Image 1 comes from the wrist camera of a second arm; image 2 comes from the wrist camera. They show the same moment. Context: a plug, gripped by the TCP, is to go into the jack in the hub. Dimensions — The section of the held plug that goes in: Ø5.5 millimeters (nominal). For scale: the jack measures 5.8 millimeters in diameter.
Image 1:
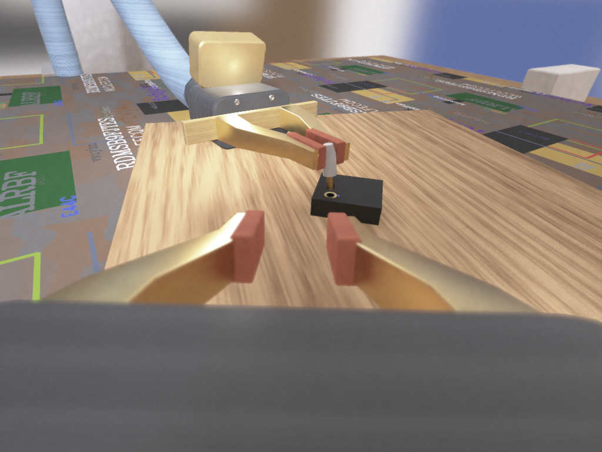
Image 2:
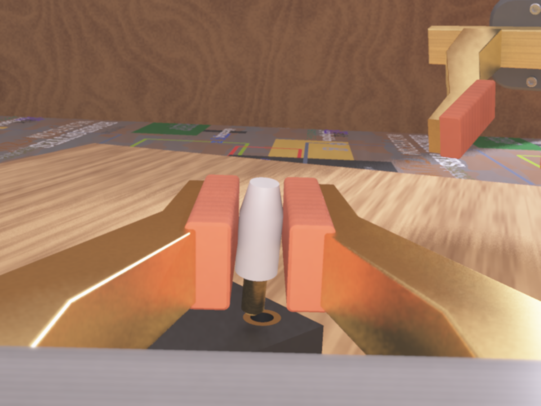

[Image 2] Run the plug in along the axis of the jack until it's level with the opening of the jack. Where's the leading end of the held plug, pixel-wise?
(252, 322)
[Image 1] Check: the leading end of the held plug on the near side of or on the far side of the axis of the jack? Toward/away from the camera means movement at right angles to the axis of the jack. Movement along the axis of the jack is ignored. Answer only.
Far side
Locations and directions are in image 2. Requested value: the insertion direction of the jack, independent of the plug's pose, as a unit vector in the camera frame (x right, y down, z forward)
[-0.03, 0.97, 0.25]
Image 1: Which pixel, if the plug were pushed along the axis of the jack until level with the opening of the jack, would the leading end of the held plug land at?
(330, 192)
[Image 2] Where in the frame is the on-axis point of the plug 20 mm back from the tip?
(259, 235)
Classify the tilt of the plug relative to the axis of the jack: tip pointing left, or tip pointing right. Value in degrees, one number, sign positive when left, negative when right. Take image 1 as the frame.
-8.3
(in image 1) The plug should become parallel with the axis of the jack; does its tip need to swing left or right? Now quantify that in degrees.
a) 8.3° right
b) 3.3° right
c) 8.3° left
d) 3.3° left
c
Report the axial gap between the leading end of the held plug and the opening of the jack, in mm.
2.9
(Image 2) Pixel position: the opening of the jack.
(262, 317)
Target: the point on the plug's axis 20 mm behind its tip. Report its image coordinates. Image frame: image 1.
(329, 162)
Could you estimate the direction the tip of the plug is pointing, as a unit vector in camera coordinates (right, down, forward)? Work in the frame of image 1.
[0.10, 0.87, 0.49]
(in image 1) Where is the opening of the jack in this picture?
(330, 195)
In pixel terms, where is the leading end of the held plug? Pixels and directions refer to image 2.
(252, 310)
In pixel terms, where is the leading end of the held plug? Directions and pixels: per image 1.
(330, 188)
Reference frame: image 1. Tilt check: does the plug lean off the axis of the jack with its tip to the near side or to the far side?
Near side
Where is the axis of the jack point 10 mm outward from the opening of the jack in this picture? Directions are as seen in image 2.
(263, 278)
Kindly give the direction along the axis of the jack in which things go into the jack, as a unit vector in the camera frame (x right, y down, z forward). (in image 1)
[-0.04, 0.82, 0.56]
